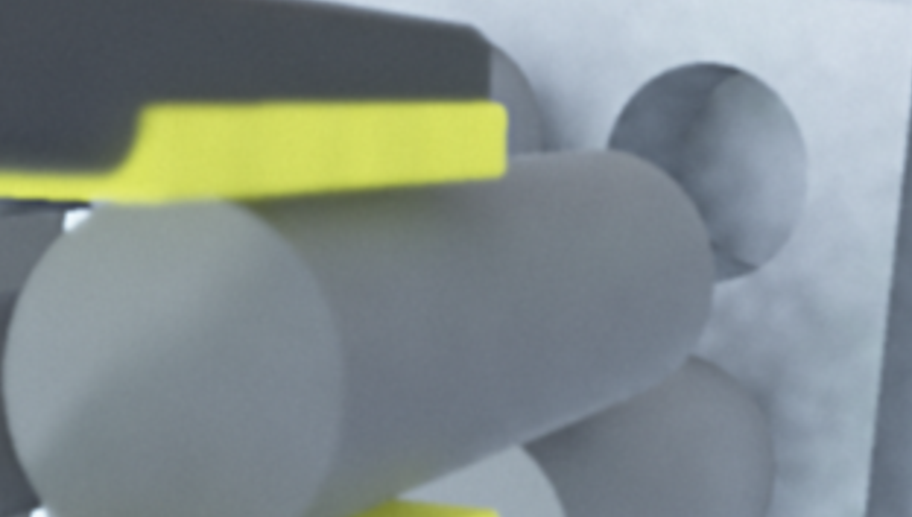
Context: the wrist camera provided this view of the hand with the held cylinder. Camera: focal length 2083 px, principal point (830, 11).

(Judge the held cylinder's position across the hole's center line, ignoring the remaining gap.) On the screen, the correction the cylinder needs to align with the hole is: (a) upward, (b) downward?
(a) upward
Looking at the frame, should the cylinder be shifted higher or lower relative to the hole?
Higher
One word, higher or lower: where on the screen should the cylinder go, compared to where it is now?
higher
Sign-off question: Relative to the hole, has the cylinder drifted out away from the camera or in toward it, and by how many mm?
In toward the camera, 1.4 mm
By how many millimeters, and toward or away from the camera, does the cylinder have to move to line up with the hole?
1.4 mm away from the camera.
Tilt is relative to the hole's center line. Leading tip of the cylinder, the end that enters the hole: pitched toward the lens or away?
Away
